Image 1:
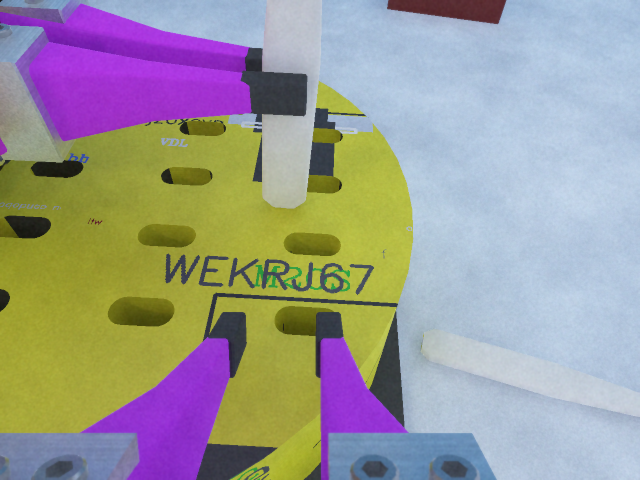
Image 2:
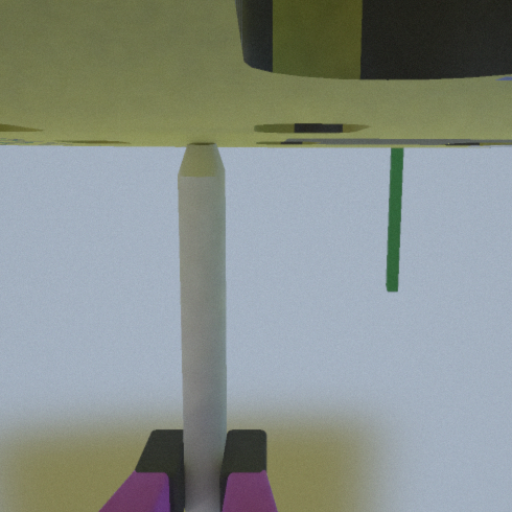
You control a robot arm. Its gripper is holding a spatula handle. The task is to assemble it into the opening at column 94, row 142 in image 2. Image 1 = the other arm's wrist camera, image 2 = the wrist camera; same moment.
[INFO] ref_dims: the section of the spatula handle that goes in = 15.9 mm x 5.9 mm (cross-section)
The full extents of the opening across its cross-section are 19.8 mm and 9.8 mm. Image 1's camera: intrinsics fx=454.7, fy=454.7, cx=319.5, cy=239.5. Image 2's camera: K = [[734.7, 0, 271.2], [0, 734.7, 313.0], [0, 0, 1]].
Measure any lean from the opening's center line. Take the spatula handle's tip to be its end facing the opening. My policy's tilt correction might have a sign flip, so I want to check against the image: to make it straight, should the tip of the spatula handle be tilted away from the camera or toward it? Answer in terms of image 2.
The tip should be tilted away from the camera.
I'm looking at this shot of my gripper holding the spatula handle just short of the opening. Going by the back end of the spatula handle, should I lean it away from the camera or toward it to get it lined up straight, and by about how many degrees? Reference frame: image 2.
Toward the camera, 3.3°
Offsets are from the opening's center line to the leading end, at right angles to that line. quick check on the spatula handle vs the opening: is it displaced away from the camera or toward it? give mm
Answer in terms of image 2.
toward the camera, 14.0 mm
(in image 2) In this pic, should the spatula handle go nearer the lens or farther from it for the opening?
Farther
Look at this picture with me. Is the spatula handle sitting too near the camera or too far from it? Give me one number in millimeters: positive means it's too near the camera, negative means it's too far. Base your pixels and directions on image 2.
+14.0 mm
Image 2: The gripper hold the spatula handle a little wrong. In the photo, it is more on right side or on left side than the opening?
Right side
